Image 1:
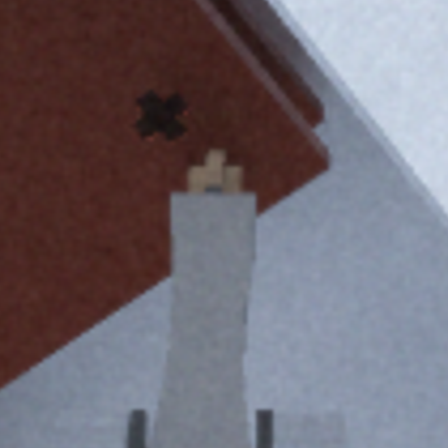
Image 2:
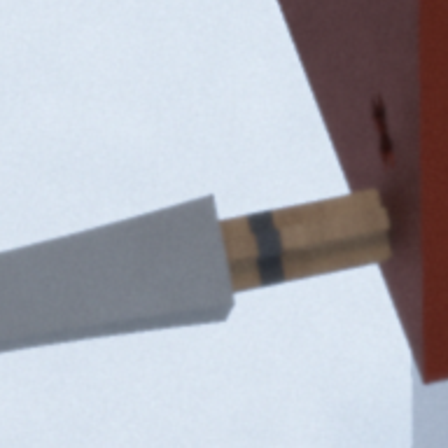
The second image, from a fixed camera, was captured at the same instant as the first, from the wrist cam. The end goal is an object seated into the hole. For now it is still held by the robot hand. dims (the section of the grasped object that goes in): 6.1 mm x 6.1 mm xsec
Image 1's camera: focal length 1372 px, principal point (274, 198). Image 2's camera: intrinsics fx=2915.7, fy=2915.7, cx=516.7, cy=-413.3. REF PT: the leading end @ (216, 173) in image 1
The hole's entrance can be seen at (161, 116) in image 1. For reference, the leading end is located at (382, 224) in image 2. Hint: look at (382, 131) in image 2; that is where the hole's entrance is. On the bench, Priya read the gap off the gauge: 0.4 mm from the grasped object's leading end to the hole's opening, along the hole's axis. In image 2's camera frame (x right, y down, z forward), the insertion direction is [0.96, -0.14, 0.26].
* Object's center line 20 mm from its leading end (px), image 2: (156, 271)
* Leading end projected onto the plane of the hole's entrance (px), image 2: (386, 223)
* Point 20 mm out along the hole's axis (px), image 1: (150, 191)
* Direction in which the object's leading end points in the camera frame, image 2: [0.96, -0.14, 0.26]
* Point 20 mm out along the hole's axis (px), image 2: (152, 176)
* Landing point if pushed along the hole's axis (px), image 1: (216, 172)
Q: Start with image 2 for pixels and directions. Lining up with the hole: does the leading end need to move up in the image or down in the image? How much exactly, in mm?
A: 7.8 mm up
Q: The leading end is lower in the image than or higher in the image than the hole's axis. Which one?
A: Lower
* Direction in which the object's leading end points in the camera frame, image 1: [-0.02, -0.45, 0.89]
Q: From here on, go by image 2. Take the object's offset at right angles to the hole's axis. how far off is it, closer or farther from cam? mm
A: farther, 6.1 mm
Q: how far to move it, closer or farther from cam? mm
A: closer, 6.1 mm
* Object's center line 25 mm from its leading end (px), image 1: (211, 275)
